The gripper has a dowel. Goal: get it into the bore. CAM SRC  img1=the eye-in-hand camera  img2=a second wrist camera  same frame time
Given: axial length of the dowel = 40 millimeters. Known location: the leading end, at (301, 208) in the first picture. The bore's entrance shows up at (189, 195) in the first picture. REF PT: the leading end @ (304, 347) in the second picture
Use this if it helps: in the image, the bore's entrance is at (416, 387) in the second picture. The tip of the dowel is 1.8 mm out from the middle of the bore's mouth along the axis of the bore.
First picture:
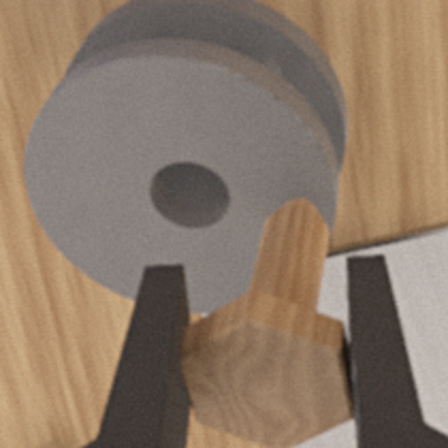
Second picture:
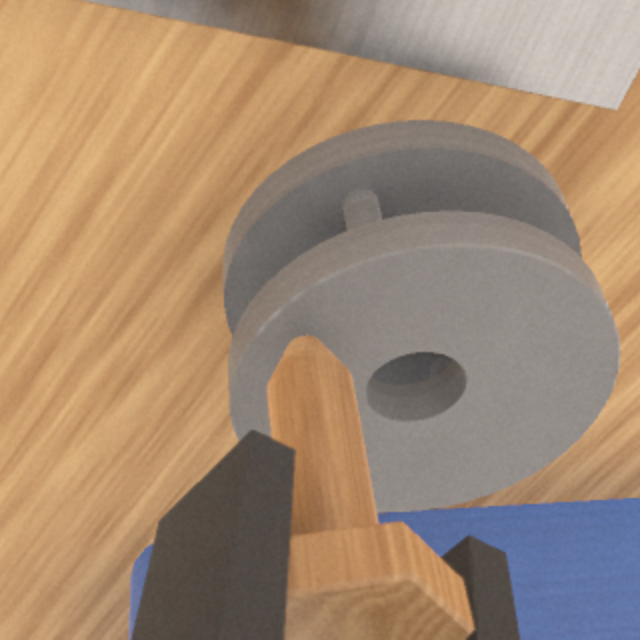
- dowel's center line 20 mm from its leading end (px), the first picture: (285, 289)
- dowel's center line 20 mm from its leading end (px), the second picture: (323, 480)
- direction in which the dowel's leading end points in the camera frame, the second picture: [-0.15, -0.54, 0.83]
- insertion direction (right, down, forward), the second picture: [-0.13, -0.55, 0.82]
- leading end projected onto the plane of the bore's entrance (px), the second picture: (303, 337)
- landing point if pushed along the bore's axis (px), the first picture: (302, 202)

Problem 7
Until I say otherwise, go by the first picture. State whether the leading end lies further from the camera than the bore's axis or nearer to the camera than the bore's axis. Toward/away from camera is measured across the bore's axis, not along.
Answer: nearer

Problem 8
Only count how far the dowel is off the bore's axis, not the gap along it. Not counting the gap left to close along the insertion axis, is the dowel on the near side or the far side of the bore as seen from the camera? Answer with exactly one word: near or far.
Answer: near

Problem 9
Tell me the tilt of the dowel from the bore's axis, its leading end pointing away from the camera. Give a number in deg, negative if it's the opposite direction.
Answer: -1

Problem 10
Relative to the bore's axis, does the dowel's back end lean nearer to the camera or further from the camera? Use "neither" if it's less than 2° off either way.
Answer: neither

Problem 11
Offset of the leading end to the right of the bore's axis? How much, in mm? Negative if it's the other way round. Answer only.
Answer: 18.7

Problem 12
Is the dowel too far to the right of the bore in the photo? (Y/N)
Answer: Y
